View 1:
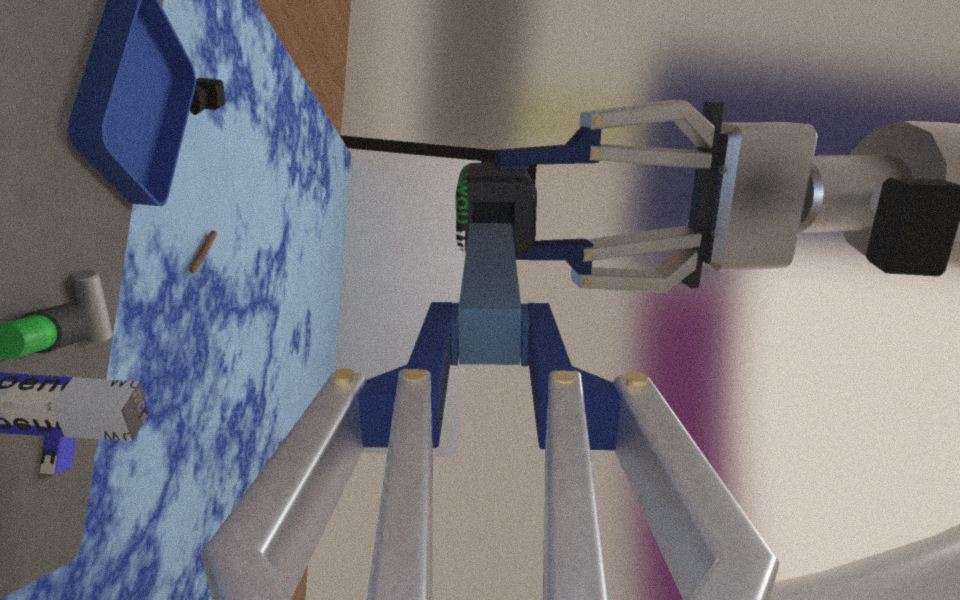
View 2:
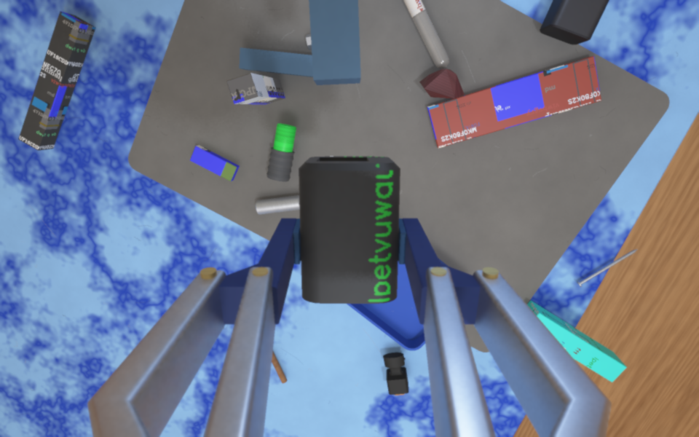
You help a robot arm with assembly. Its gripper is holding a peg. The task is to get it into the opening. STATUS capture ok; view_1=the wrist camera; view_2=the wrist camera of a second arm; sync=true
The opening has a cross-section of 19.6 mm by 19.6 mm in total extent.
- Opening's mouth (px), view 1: [493, 223]
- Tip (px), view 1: [490, 243]
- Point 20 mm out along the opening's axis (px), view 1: [494, 233]
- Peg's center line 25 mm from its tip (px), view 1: [490, 262]
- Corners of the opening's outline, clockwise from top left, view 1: [472, 202], [515, 202], [514, 243], [472, 243]
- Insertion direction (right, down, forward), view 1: [0.00, -0.34, 0.94]
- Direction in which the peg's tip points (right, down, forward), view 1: [0.02, -0.38, 0.92]
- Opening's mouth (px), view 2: [342, 159]
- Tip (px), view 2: [337, 81]
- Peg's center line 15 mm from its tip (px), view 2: [335, 39]
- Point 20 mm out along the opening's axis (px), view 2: [342, 106]
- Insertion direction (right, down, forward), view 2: [0.00, 0.98, 0.22]
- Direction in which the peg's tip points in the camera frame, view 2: [0.04, 0.98, 0.20]
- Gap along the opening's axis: 29.1 mm
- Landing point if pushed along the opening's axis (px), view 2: [338, 158]
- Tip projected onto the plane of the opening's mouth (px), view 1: [489, 227]
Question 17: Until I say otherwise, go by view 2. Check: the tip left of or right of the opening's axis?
Left
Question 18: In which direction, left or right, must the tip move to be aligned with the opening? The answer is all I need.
Right
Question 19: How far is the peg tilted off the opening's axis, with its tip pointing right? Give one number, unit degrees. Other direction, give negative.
+2.4
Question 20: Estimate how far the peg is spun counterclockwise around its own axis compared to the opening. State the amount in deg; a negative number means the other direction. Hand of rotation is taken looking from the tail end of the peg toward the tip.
0.0
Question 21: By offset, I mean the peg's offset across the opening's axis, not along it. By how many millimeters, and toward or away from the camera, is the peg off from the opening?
2.0 mm away from the camera.
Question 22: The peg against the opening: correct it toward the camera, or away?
toward the camera
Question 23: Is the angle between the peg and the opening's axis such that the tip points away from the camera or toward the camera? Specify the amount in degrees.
Toward, 1.2 deg
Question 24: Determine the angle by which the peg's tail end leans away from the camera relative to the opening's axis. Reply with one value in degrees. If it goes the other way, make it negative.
+1.2
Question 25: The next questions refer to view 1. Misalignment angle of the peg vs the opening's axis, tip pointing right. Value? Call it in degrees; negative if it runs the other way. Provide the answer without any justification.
+1.1
